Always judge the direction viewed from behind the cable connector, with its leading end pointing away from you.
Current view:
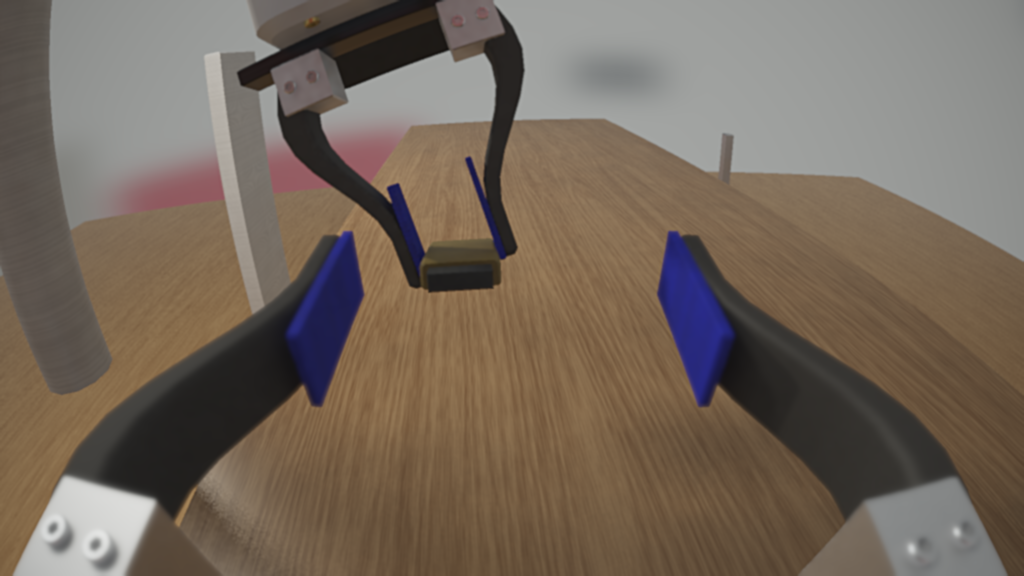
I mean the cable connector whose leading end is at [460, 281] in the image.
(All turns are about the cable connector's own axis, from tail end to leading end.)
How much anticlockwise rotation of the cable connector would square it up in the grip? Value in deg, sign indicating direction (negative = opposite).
-16
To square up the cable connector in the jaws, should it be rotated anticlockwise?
No
